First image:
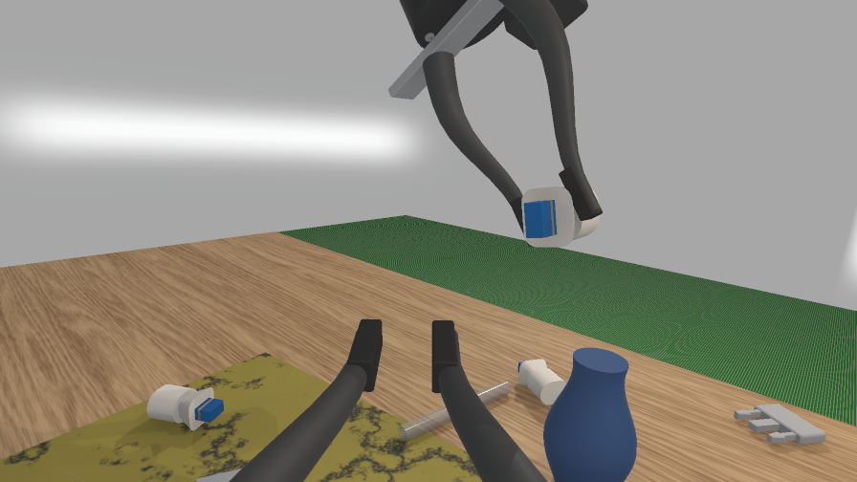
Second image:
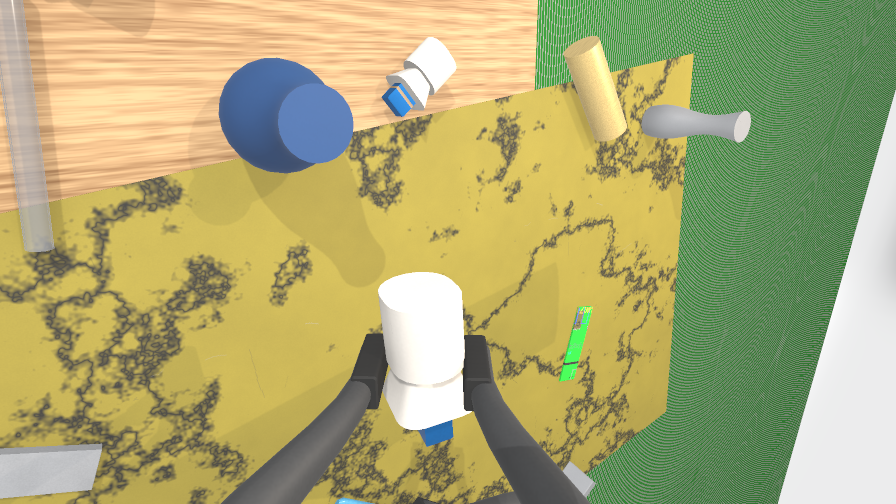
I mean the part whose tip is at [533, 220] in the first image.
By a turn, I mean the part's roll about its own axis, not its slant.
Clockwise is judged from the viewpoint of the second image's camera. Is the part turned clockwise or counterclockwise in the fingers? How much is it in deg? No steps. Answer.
Counterclockwise, 23°
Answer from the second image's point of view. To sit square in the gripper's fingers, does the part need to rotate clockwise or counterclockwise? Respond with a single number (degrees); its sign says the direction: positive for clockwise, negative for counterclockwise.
23
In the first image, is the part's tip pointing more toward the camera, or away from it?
Toward
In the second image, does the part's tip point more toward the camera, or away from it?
Away
